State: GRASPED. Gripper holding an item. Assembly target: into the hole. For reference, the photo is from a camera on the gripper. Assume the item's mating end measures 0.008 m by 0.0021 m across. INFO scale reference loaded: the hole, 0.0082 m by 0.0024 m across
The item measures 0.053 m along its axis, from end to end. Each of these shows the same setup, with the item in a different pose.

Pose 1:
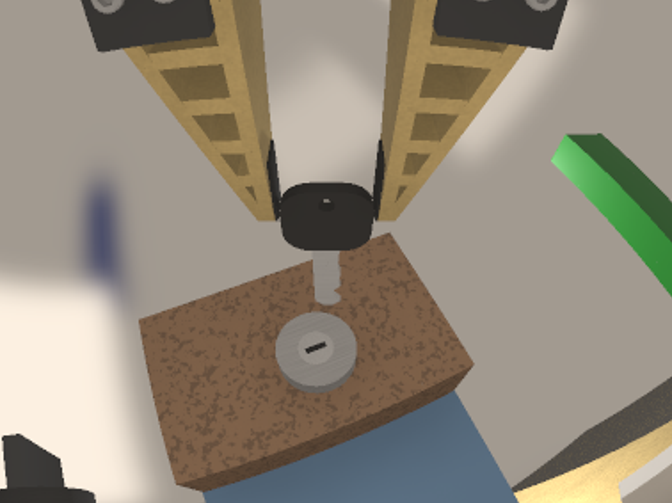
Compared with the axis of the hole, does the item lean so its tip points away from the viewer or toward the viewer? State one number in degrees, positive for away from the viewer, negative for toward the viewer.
2
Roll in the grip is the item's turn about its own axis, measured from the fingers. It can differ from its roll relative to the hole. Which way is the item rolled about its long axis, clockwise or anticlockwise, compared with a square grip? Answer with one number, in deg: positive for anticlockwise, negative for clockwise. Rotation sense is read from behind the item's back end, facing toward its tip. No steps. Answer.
0
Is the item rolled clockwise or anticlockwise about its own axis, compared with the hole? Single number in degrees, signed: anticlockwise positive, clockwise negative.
-23
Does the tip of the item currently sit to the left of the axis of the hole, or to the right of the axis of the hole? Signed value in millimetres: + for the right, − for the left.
5.5
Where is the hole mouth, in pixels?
(315, 347)
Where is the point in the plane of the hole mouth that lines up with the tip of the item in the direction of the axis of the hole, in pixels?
(329, 342)
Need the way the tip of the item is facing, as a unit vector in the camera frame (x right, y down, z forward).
[0.00, 0.59, 0.81]

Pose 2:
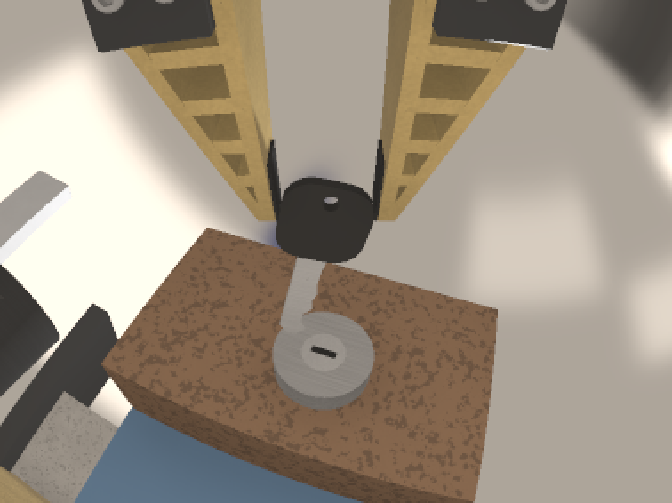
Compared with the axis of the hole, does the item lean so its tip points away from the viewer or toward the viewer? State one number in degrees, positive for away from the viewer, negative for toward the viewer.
-3
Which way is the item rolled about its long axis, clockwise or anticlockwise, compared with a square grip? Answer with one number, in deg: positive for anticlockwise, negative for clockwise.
1
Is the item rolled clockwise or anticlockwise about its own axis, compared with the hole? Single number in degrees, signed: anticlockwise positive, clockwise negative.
19
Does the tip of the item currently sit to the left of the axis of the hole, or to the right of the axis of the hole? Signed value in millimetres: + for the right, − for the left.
-10.2
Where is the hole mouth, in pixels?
(323, 352)
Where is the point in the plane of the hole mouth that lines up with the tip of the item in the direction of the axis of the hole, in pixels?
(291, 339)
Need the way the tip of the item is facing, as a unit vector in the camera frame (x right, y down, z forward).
[-0.25, 0.75, 0.62]

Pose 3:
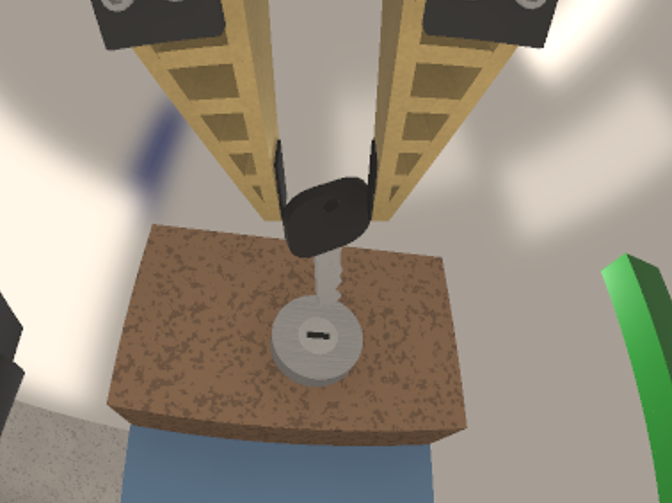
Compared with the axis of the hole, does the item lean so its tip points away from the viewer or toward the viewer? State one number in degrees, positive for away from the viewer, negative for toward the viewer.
4
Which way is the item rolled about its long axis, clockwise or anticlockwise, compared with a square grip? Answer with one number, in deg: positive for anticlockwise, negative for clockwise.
24
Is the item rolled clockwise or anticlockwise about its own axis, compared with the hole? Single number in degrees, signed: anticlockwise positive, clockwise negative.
24
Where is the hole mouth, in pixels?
(318, 335)
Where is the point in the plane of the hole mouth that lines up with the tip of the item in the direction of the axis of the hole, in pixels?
(322, 319)
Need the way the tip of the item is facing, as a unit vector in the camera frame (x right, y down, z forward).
[0.00, 0.59, 0.81]

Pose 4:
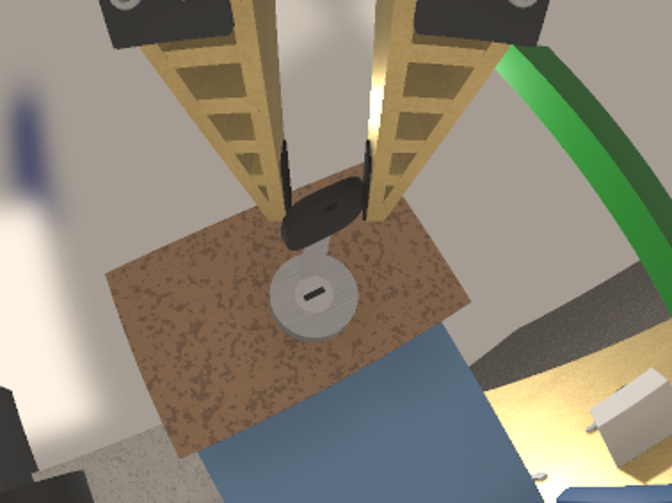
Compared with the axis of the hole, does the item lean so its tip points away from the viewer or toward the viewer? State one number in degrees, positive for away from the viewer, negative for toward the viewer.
0
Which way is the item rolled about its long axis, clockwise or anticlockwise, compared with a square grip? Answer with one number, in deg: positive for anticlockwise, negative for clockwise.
31
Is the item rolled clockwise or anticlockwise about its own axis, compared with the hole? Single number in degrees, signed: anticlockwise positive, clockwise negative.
2
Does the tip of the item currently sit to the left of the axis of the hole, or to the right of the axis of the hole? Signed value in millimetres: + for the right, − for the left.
-2.8
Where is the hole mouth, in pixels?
(314, 293)
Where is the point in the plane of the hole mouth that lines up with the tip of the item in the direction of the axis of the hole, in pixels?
(308, 284)
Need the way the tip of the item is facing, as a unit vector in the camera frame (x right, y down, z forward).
[-0.12, 0.41, 0.91]

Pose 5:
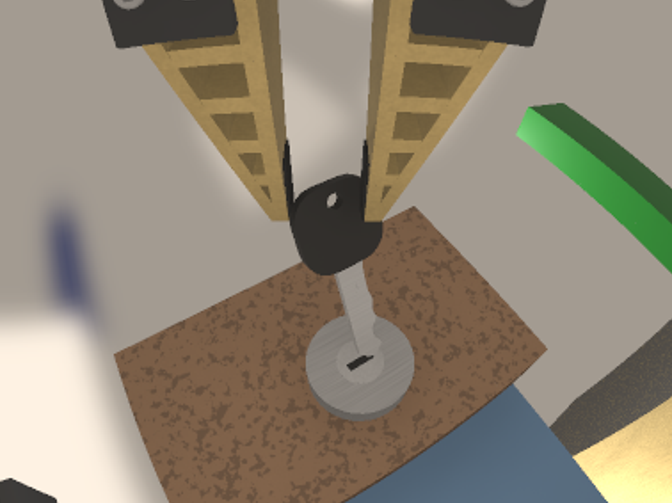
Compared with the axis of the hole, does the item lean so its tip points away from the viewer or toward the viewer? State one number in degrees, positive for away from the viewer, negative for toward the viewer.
-21
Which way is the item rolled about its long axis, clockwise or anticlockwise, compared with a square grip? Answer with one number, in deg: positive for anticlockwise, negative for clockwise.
28
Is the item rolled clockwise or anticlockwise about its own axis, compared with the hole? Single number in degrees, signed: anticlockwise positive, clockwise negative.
0
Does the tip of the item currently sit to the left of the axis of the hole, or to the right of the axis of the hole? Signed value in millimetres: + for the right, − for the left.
2.7
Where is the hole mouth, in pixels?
(360, 361)
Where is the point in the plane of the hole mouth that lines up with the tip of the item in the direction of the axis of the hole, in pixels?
(370, 353)
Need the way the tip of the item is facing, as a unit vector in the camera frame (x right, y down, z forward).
[0.23, 0.86, 0.46]
